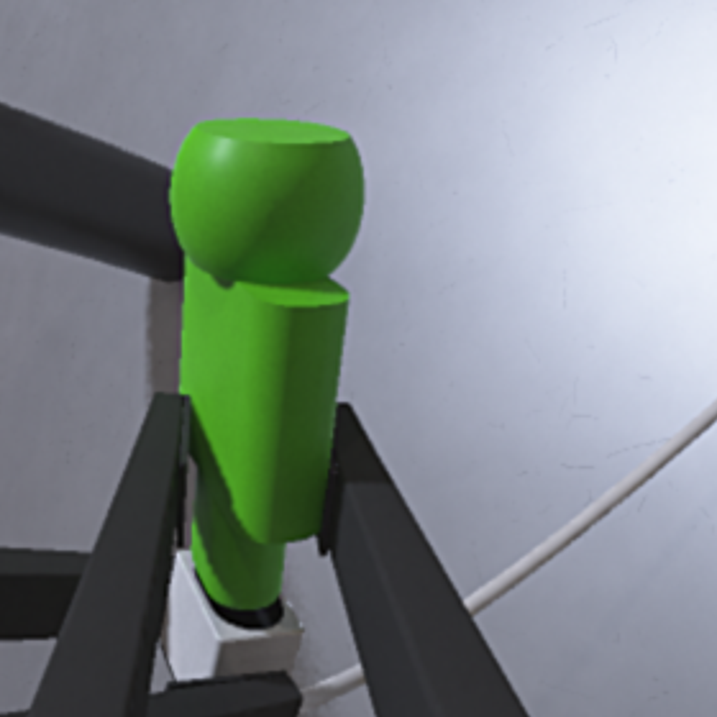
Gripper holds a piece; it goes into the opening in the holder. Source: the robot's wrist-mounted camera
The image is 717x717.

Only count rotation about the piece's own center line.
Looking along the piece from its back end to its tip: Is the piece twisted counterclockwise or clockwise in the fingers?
Counterclockwise
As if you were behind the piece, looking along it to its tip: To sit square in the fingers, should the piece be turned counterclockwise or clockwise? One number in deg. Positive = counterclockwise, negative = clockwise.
-18.3
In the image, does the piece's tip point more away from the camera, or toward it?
Away
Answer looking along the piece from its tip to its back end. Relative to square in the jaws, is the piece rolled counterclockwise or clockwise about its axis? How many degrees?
18.3° clockwise
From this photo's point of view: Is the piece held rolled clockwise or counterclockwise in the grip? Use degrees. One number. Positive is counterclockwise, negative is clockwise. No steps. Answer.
18.3
